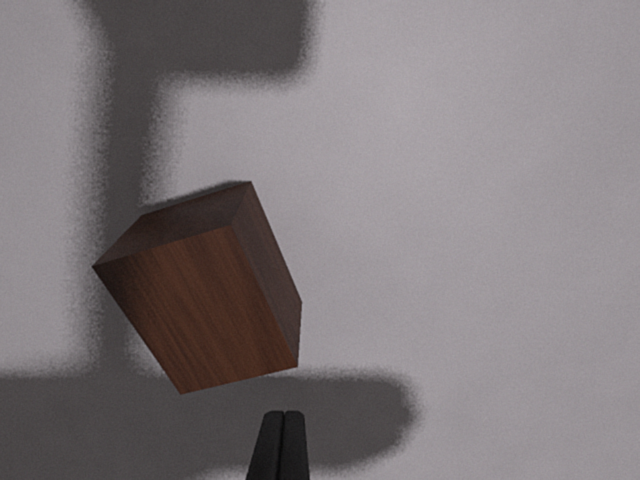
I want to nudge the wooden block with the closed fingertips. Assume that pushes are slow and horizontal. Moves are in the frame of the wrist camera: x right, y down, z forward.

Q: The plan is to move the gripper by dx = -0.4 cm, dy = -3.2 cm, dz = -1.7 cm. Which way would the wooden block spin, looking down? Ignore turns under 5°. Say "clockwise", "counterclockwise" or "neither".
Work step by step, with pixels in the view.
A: The push goes from (285, 420) to (262, 330).
In the view, it goes mostly up.
The center of mass is at (216, 287).
The push's line passes right of the center of mass.
Pushing up, right of the center of mass, turns it counterclockwise.
Answer: counterclockwise

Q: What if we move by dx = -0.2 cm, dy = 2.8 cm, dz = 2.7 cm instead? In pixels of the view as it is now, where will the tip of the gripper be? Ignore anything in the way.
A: (286, 460)

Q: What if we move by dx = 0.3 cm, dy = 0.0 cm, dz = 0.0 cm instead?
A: (295, 420)
